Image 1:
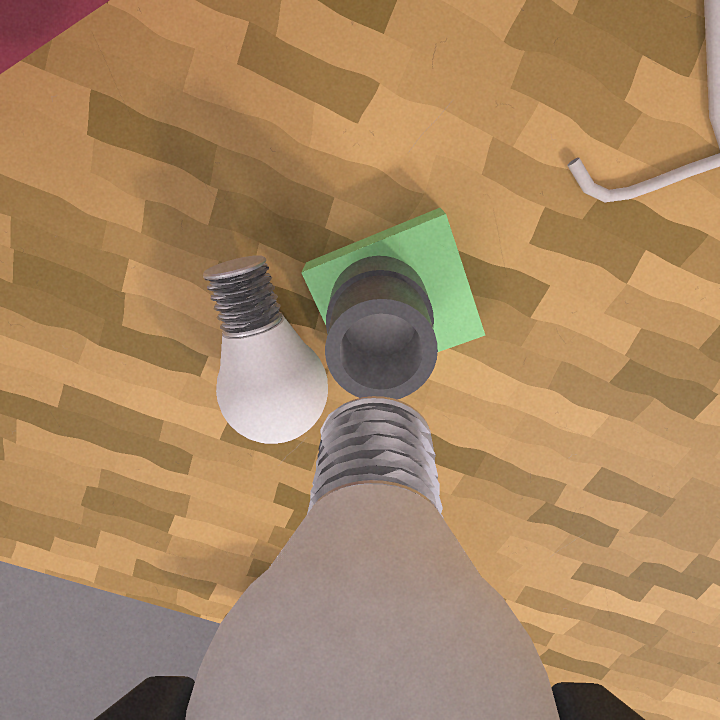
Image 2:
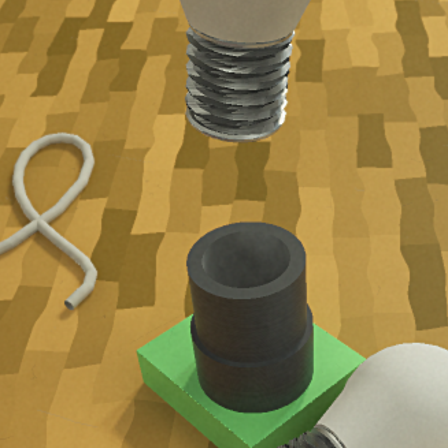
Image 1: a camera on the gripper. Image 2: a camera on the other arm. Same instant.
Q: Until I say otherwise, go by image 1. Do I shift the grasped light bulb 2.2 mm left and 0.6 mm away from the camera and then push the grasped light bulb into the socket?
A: Not yet. That move goes the wrong way. Tilt the grasped light bulb's rear end 8 deg toward the camera, pivoting on its leading end. Shift the grasped light bulb 2.2 mm right and 0.6 mm away from the camera. Then slide it straight in.
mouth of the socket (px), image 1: (381, 352)
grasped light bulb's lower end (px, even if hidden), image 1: (376, 437)
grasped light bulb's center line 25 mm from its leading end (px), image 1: (374, 528)
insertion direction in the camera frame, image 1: [0.02, -0.42, 0.91]
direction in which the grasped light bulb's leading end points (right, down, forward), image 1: [0.04, -0.54, 0.84]
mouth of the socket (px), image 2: (246, 258)
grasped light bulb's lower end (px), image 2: (234, 118)
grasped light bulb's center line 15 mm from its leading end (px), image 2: (238, 62)
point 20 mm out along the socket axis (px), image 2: (241, 204)
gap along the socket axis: 48.6 mm
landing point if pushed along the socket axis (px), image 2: (247, 263)
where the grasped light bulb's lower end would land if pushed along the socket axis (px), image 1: (374, 351)
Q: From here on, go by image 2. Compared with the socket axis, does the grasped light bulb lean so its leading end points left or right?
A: left
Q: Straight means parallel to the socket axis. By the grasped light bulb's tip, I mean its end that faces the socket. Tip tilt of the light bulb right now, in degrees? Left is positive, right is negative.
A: +8°
